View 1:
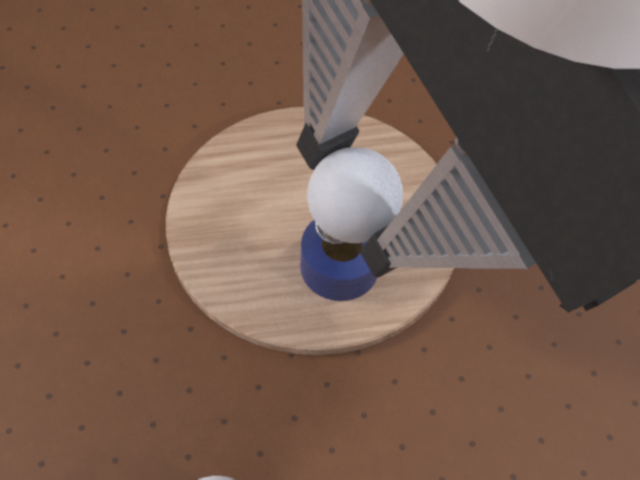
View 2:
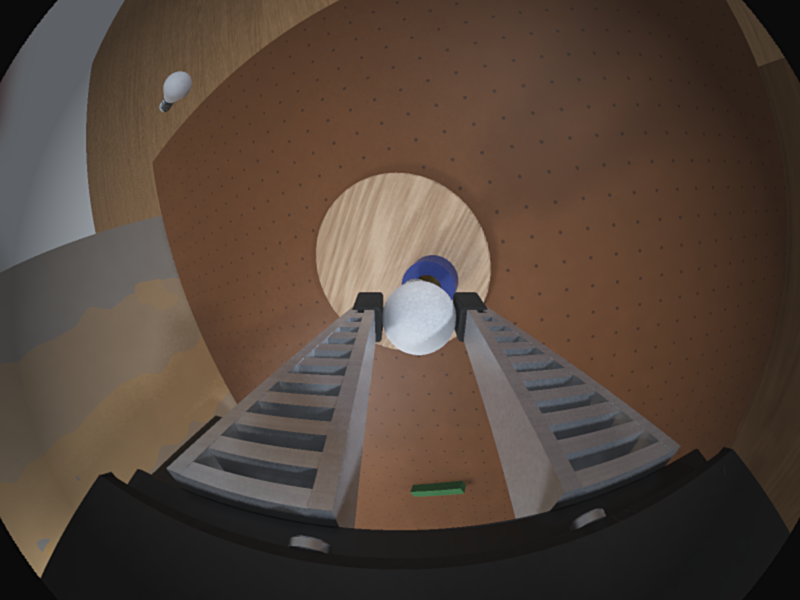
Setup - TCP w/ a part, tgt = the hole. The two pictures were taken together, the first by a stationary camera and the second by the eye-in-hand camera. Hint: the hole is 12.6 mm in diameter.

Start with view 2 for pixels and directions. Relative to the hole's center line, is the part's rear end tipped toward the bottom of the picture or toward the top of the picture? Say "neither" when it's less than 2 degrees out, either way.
neither
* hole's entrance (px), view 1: [342, 244]
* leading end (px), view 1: [333, 225]
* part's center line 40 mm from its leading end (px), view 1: [366, 178]
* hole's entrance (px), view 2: [427, 287]
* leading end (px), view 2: [415, 290]
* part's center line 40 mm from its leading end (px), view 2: [421, 335]
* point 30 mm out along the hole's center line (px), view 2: [408, 314]
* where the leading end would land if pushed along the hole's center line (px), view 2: [417, 287]
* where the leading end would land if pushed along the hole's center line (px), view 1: [333, 234]

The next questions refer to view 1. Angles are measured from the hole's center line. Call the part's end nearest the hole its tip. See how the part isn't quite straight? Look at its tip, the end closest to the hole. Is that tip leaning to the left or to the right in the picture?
Left

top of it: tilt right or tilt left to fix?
left
